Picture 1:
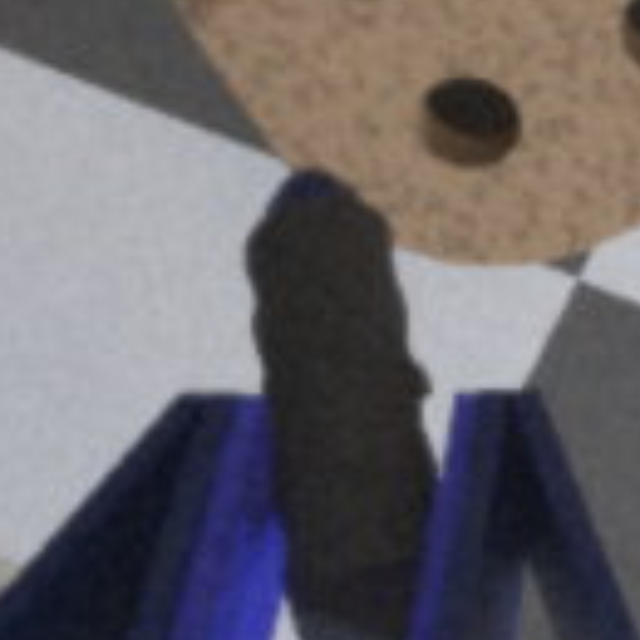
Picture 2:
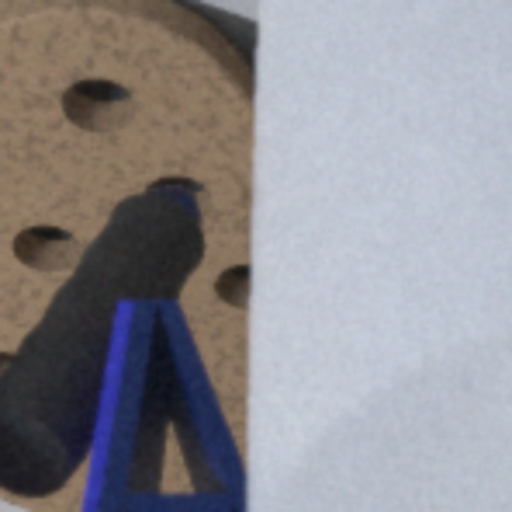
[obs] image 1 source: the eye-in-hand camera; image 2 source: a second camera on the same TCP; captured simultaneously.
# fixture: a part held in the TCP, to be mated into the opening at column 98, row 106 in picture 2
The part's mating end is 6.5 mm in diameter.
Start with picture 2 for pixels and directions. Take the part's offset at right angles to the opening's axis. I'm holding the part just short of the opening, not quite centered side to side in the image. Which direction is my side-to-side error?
Rightward.

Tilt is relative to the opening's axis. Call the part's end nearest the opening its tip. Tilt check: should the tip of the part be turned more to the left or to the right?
left

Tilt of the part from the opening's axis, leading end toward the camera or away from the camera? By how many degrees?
away, 8.5°

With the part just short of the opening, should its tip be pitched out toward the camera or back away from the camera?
Out toward the camera
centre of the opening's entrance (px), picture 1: (468, 123)
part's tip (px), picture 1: (310, 191)
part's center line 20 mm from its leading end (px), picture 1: (345, 418)
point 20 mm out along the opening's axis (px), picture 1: (426, 284)
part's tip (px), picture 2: (178, 202)
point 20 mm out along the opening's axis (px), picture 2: (72, 260)
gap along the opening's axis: 11.5 mm
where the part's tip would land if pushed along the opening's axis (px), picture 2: (188, 117)
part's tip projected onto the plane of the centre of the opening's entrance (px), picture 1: (341, 103)
